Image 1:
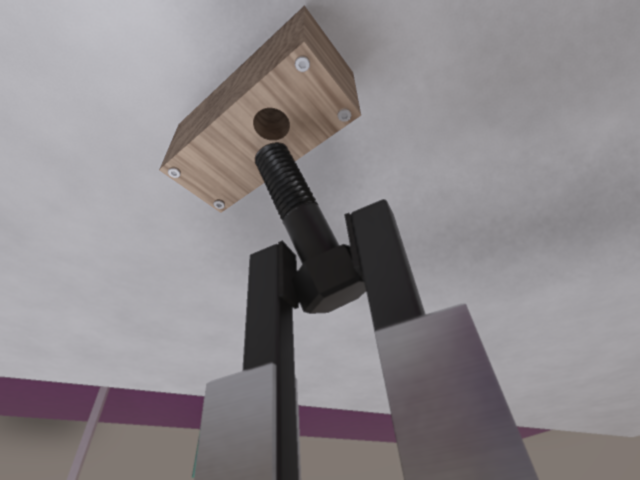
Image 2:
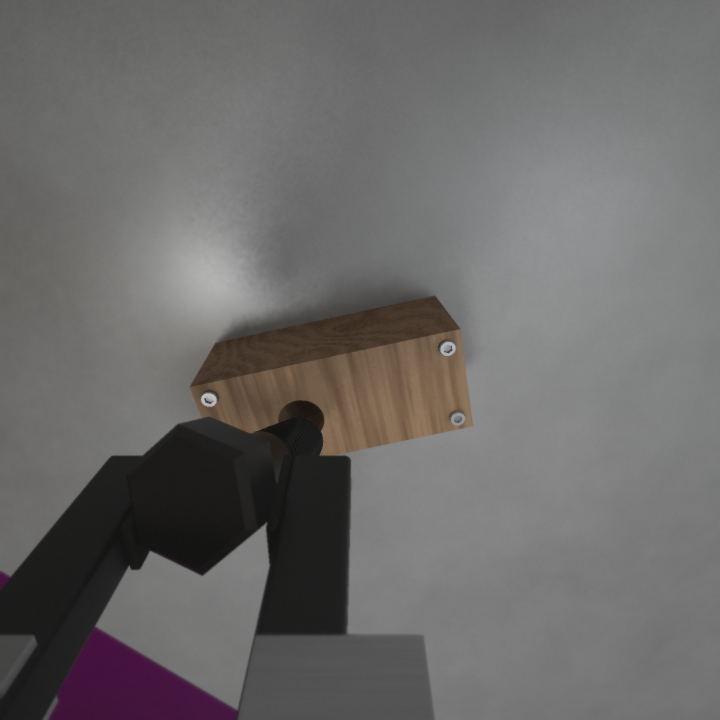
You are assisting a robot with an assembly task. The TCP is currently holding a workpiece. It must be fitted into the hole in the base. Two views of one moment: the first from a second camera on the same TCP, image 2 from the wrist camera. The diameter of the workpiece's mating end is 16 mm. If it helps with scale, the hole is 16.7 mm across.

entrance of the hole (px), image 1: [271, 124]
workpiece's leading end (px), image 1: [271, 155]
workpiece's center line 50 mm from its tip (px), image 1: [320, 252]
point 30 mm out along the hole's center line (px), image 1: [266, 166]
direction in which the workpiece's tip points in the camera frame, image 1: [-0.41, -0.82, 0.40]
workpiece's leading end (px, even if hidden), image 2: [300, 440]
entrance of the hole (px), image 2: [301, 420]
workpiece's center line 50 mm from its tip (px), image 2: [231, 477]
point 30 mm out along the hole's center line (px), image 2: [296, 470]
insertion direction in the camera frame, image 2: [-0.06, -0.39, 0.92]
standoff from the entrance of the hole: 18.3 mm
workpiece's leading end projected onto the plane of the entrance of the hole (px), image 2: [303, 412]
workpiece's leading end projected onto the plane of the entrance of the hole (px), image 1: [273, 131]

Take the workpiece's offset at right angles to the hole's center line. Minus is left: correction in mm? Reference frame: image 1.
-1.3 mm

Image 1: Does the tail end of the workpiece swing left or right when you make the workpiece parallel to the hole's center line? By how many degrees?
left, 25°

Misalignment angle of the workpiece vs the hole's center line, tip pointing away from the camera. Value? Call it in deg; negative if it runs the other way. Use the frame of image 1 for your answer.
-10

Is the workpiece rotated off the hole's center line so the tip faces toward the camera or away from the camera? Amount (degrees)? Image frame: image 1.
toward, 10°

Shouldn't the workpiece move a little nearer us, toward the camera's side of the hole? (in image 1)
Yes

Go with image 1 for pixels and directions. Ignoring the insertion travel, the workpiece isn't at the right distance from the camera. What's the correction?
Bring it closer to the camera.

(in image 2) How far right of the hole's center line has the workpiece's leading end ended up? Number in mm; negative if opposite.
0.4

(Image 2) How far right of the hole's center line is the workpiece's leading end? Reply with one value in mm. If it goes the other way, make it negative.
0.4

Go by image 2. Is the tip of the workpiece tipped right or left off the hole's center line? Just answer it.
right

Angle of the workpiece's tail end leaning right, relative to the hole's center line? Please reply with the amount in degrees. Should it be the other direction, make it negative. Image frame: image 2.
-17

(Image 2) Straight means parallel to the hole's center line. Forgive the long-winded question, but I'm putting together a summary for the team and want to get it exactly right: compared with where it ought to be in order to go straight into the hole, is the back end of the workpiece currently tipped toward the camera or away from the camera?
Toward

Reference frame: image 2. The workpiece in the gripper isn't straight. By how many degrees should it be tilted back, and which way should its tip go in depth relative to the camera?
22°, tip toward the camera
